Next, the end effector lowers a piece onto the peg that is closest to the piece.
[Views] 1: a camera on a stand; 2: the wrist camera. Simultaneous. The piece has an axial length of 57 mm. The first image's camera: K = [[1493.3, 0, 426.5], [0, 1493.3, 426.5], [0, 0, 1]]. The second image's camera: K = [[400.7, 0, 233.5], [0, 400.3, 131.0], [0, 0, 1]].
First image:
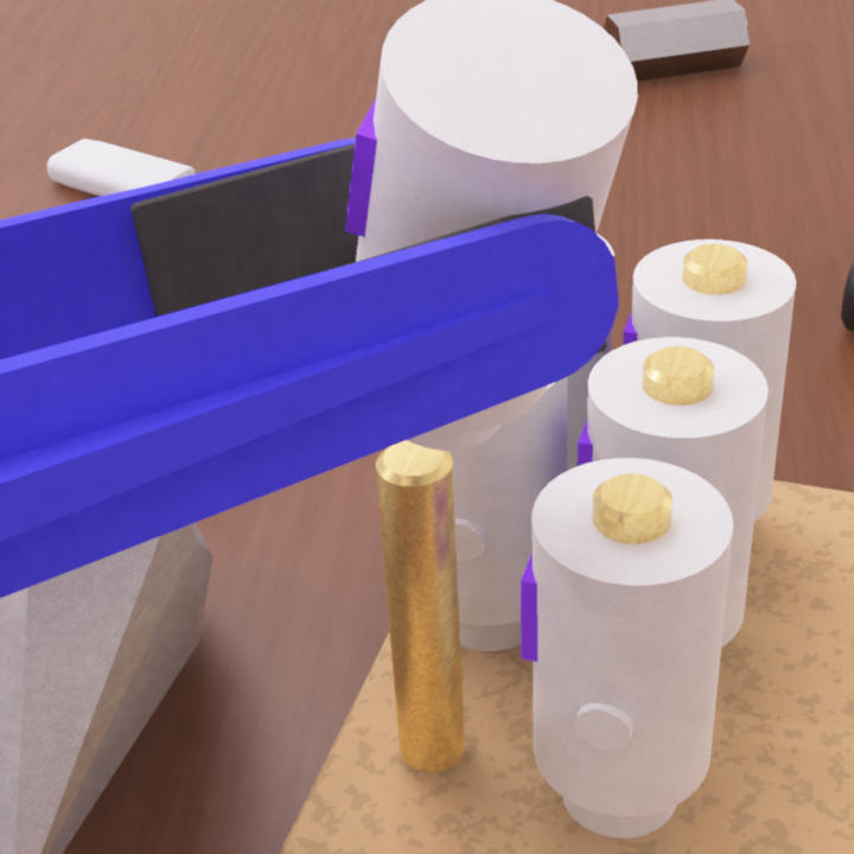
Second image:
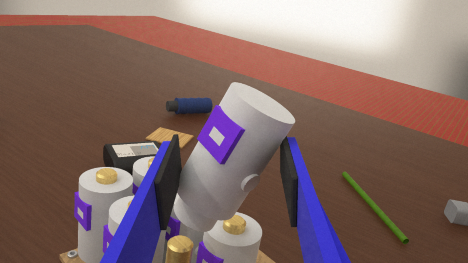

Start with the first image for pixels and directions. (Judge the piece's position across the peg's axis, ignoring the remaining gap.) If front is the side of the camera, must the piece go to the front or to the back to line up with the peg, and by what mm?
To the back, 2.2 mm.

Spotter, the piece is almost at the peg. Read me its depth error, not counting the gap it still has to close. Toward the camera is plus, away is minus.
+2.2 mm

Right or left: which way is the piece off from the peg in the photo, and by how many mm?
Right, 4.2 mm

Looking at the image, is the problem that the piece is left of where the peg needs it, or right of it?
It's right of it.

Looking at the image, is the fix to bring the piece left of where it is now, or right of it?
The fix is to bring it left.

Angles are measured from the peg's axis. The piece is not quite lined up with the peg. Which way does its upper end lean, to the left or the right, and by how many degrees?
To the right, 9°

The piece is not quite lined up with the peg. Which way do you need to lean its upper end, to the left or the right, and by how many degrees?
To the left, 9°

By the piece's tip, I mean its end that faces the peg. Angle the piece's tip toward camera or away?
toward
